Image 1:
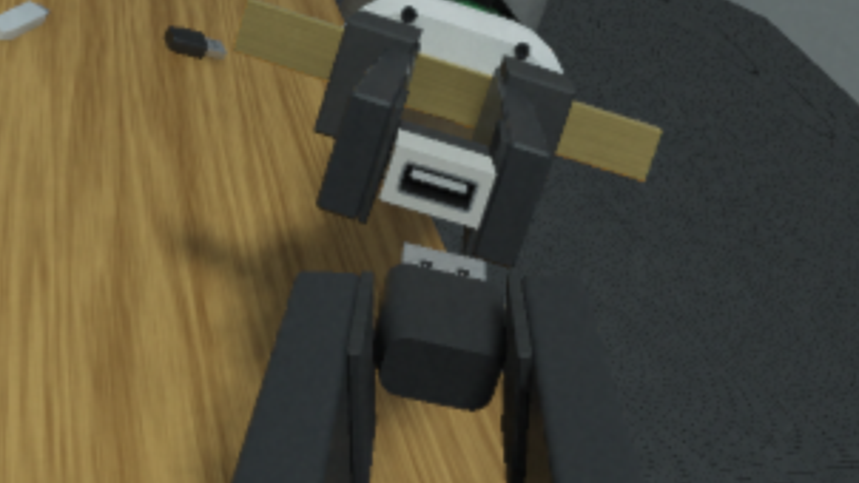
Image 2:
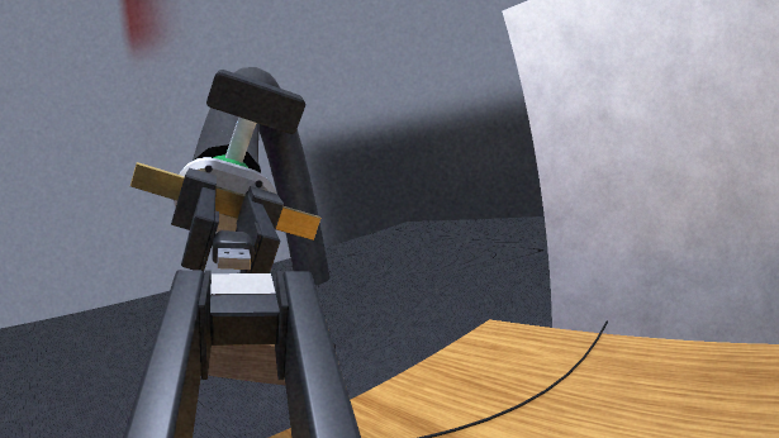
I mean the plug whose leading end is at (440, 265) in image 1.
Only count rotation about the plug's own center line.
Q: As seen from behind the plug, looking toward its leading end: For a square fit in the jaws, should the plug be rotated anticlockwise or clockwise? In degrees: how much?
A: 13.5° anticlockwise
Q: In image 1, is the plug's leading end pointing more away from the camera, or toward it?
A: away
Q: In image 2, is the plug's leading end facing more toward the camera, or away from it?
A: toward
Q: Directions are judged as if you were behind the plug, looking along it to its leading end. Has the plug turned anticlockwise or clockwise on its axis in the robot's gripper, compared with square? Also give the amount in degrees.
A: 13.5° clockwise
